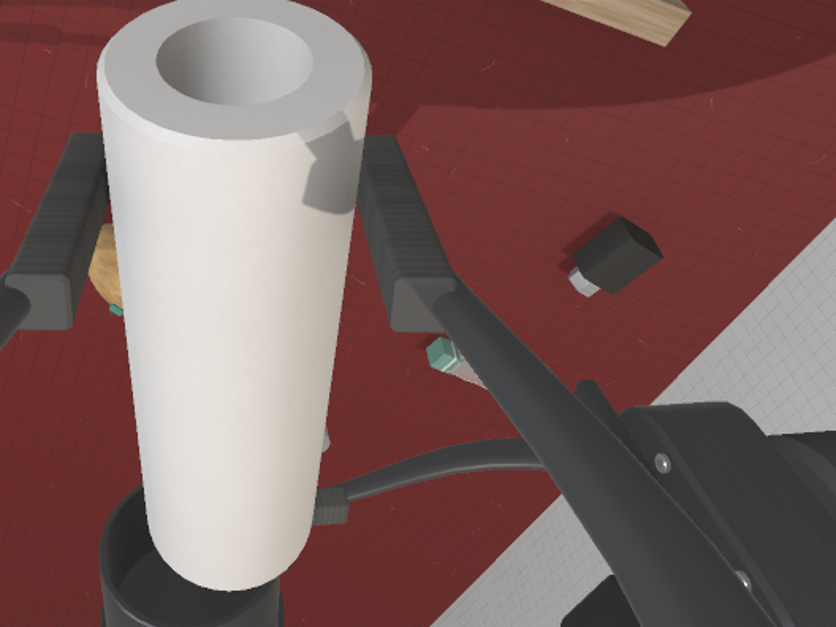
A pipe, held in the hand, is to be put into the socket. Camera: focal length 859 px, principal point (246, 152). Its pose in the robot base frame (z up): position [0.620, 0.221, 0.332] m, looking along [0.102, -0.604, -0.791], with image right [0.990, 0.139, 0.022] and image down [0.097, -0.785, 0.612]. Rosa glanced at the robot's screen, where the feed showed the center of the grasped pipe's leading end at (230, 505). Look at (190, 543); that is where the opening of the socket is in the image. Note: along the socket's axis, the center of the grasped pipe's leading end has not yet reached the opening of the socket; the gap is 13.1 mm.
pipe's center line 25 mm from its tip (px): (230, 442)
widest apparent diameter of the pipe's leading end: 165 px
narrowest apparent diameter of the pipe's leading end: 158 px
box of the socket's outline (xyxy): [105, 473, 274, 625]
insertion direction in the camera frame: [-0.01, 0.86, 0.51]
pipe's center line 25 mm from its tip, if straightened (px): (230, 425)
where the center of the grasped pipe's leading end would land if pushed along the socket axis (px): (229, 543)
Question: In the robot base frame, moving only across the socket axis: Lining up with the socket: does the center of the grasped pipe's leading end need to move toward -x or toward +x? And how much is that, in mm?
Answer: 8.8 mm -x
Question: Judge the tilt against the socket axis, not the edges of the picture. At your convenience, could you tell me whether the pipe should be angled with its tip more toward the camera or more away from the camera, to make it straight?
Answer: Toward
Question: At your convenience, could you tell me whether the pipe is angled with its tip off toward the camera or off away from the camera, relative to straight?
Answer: Away
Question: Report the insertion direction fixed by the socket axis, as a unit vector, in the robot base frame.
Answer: [0.12, -0.98, 0.13]
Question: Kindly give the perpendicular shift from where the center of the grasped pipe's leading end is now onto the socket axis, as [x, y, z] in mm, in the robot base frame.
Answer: [-8.8, -1.1, -0.2]
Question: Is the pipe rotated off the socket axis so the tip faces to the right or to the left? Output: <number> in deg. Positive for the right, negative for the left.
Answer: 0.2
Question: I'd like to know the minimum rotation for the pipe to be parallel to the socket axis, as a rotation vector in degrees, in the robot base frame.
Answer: [-9, -1, 0]
